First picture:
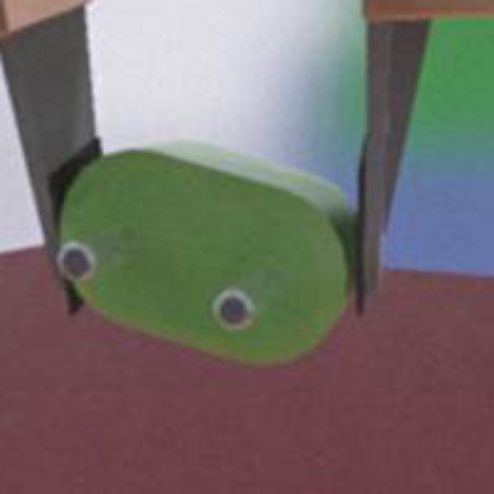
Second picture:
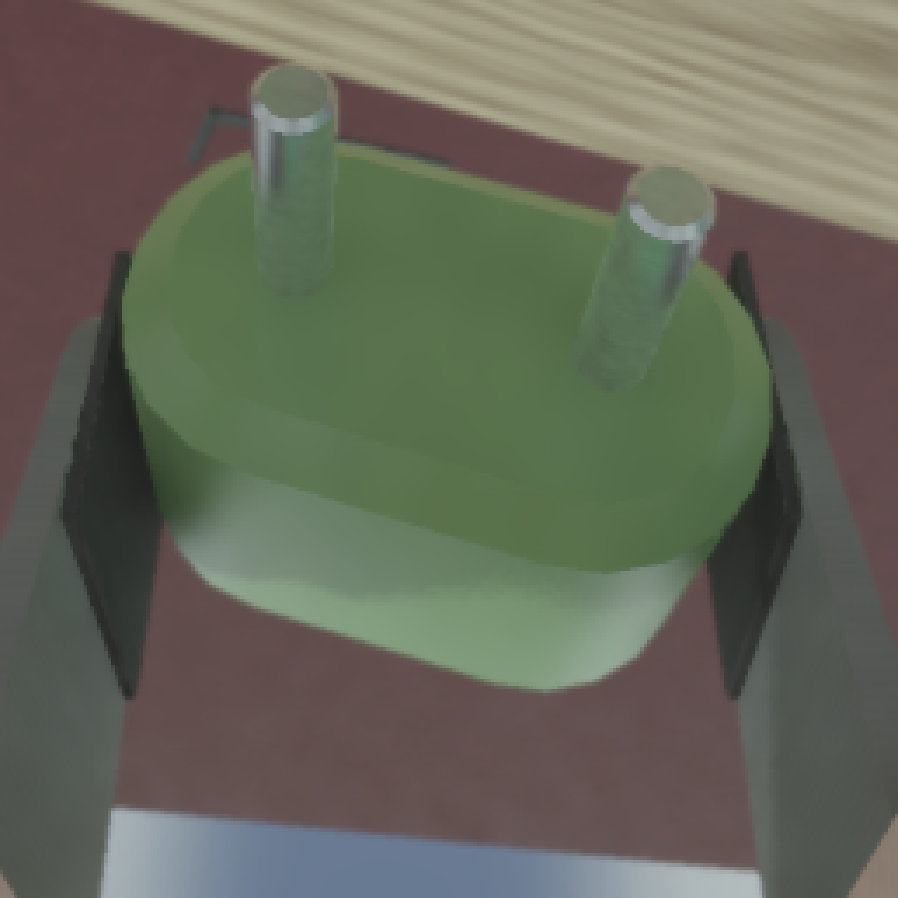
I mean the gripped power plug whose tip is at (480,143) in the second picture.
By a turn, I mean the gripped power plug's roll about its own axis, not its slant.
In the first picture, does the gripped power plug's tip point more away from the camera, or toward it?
toward
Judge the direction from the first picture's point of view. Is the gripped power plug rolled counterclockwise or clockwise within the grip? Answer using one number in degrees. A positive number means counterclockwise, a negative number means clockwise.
-16
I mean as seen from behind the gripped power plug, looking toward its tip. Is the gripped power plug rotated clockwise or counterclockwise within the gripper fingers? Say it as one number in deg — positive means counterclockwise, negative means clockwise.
16
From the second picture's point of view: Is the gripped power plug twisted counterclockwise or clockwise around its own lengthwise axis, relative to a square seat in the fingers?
clockwise
